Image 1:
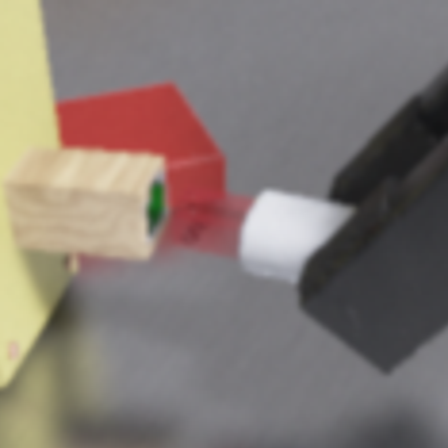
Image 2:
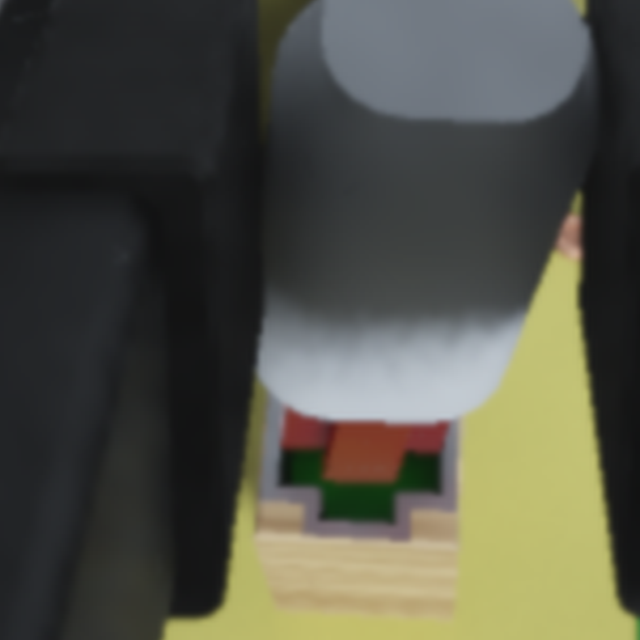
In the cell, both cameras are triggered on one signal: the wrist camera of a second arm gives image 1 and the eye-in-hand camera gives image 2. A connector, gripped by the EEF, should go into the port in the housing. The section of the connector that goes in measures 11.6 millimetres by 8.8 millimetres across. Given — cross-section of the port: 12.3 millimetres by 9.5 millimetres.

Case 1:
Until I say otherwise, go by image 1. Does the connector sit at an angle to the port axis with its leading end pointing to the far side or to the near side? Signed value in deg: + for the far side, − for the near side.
3

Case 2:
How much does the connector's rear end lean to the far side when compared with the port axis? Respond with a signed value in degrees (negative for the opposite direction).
-3

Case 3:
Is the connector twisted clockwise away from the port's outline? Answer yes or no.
No

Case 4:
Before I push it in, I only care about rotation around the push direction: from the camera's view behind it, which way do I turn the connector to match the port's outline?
Clockwise

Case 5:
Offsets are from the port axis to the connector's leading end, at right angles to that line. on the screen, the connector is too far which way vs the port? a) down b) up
a

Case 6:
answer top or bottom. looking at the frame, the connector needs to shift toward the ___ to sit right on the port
top

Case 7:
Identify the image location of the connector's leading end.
[182, 215]

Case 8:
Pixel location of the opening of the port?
[155, 208]

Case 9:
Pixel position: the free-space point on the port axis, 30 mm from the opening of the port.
[303, 221]

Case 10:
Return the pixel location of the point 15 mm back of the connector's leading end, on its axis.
[254, 230]

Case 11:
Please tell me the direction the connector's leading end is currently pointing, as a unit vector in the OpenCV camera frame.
[-0.94, -0.25, 0.23]

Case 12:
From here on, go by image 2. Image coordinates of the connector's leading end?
[360, 402]

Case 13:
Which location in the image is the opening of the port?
[362, 439]

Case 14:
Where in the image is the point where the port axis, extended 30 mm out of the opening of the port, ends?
[350, 315]

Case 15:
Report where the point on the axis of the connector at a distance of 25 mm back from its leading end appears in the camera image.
[393, 273]

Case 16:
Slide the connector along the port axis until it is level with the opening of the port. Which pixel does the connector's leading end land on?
[362, 422]

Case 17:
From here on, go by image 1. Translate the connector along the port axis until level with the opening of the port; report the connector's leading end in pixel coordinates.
[156, 213]

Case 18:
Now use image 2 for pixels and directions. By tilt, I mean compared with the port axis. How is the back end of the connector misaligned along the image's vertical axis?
Tilted up

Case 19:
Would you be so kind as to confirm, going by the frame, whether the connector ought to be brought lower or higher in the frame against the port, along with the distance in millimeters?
Lower, 1.2 mm

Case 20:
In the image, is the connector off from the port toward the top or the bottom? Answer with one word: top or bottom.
top
